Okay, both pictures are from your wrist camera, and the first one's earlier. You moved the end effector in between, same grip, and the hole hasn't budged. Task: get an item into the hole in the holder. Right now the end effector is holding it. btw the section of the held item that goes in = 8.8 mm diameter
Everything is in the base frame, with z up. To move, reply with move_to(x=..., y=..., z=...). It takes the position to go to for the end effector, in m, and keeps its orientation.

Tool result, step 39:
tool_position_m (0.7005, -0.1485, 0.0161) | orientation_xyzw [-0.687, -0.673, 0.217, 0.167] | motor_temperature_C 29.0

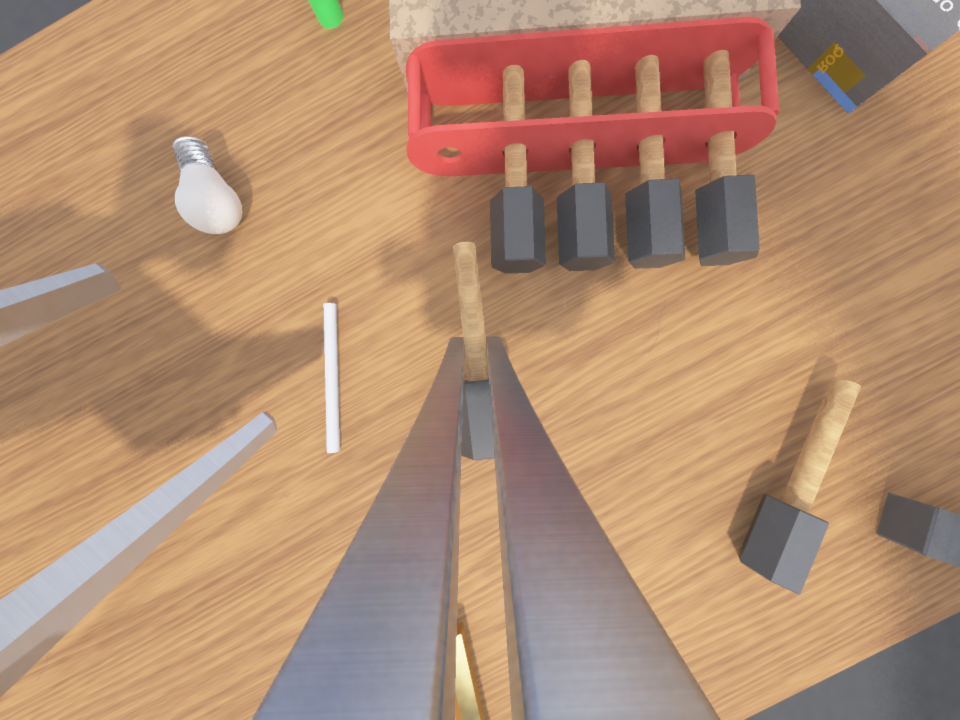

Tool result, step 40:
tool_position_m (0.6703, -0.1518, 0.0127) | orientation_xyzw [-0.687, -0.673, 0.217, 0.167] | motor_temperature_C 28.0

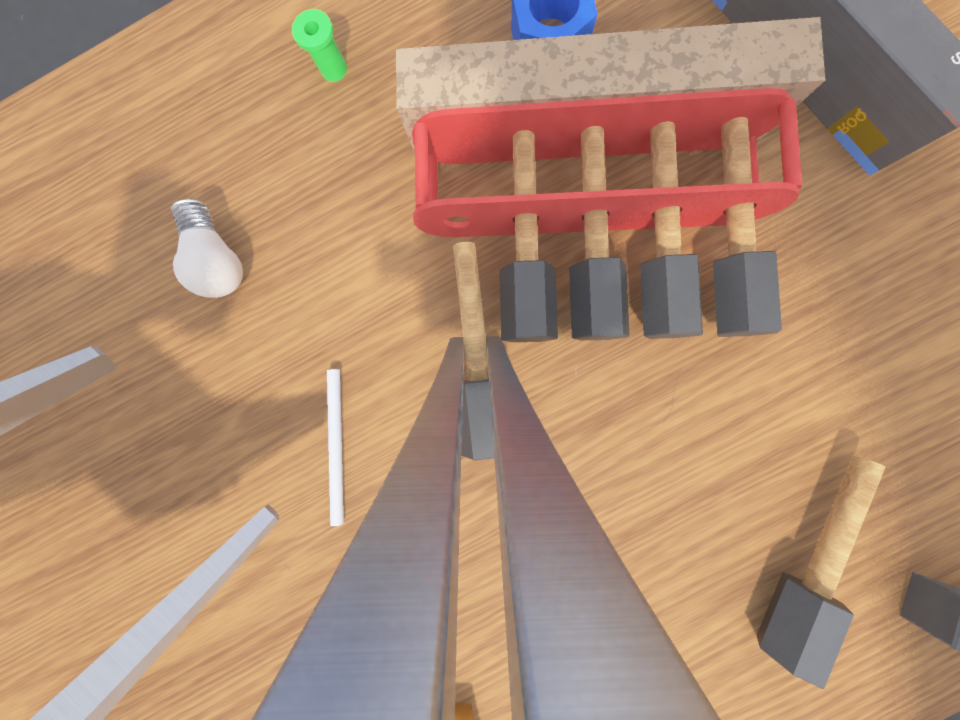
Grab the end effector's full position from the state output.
(0.6703, -0.1518, 0.0127)
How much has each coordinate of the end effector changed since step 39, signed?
(-0.0302, -0.0033, -0.0034)
